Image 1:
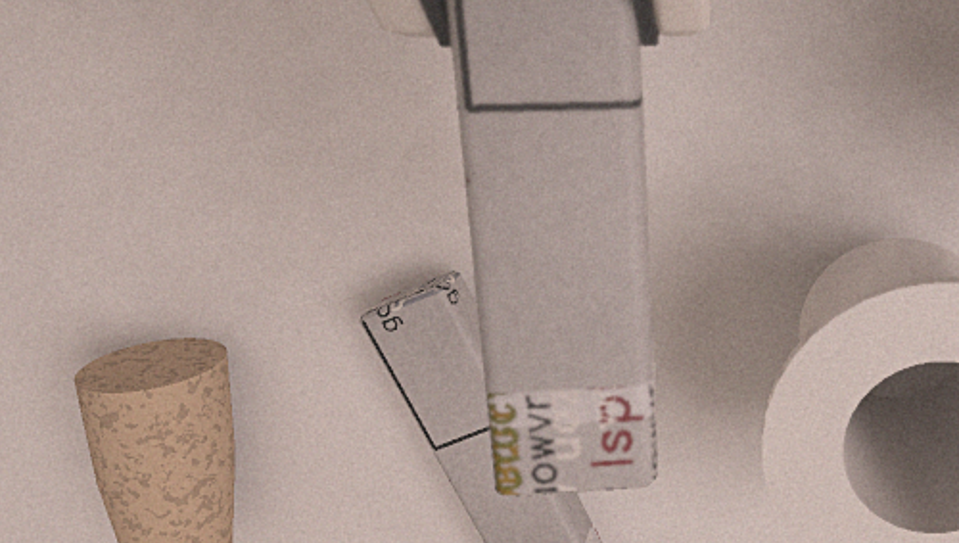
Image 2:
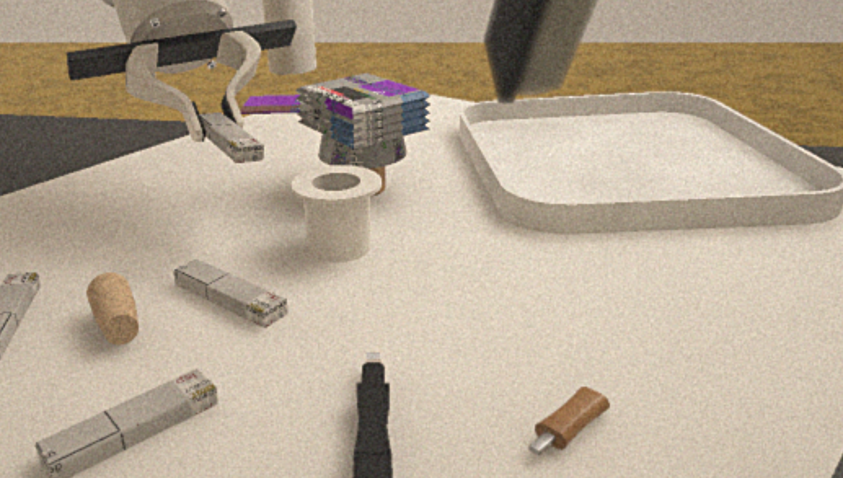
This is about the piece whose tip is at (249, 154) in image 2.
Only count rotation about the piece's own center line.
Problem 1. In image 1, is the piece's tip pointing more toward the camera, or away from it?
away

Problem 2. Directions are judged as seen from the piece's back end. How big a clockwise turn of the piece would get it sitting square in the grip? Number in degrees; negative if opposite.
+6

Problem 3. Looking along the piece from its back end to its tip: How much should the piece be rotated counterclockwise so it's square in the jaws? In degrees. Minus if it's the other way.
-6

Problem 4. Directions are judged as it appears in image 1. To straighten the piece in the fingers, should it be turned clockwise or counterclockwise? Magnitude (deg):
clockwise, 6 deg
